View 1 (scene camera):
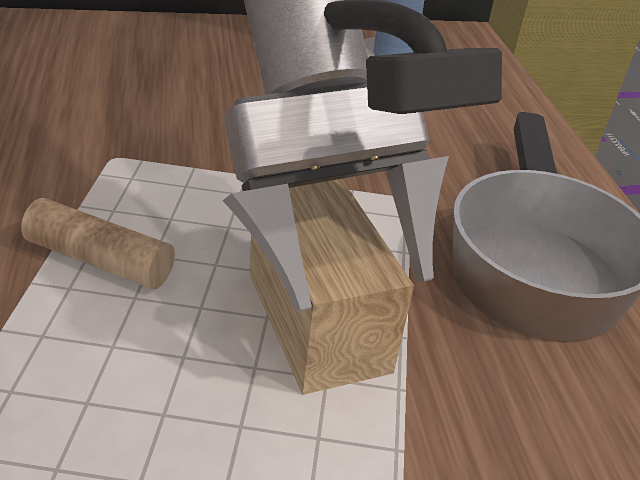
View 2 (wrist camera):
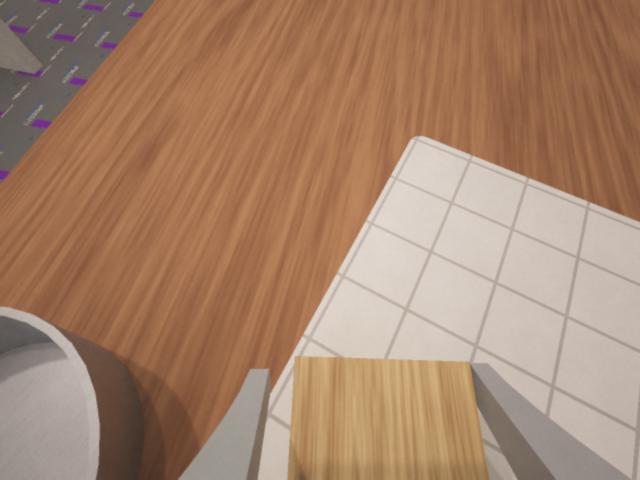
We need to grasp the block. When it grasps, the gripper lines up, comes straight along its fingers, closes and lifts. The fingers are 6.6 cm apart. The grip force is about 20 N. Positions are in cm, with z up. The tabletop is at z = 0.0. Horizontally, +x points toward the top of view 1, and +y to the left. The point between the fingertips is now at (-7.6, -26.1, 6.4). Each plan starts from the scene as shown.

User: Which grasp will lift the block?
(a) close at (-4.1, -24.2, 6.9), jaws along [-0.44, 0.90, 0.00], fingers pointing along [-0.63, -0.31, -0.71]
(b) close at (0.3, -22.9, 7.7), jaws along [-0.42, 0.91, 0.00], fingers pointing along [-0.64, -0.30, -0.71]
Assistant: (a)
